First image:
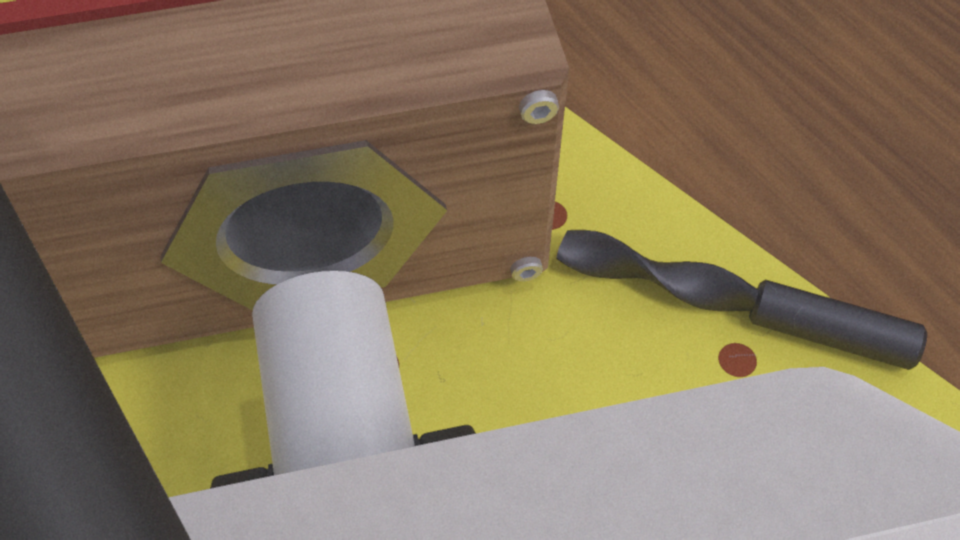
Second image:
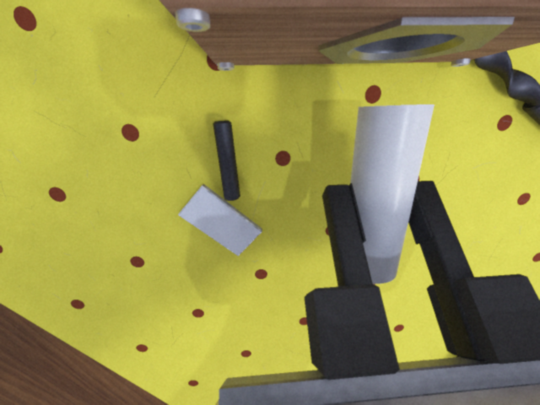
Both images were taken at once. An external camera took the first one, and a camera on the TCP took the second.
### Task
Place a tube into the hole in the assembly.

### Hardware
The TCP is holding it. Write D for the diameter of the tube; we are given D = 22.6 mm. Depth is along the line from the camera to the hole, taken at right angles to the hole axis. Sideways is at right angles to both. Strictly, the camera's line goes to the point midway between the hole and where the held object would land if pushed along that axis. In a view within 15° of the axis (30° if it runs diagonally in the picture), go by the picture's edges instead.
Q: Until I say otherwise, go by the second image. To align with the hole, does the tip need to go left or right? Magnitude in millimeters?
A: 0.7 mm left
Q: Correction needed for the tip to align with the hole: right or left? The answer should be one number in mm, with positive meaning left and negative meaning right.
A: 0.7
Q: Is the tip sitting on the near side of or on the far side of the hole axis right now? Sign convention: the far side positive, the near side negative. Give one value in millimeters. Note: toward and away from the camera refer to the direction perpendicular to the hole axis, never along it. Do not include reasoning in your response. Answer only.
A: -1.2
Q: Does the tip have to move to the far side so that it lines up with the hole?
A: Yes
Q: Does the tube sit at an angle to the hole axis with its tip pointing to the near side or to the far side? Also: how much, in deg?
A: 0.1° to the far side
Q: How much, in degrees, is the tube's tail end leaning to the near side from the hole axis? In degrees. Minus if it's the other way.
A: 0.1
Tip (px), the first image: (318, 307)
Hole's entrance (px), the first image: (306, 236)
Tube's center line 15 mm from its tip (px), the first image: (332, 384)
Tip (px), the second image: (394, 105)
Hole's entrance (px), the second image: (400, 49)
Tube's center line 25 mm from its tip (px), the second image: (382, 178)
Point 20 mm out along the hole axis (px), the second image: (389, 118)
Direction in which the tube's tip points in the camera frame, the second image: [-0.02, -0.92, -0.39]
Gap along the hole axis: 16.1 mm
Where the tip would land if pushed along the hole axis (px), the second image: (403, 48)
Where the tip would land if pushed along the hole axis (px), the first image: (305, 231)
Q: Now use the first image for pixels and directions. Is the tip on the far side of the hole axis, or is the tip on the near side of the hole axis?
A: Near side
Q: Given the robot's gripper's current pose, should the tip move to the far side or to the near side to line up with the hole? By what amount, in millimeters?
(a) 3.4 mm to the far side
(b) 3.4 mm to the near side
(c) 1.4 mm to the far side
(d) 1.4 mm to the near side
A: c
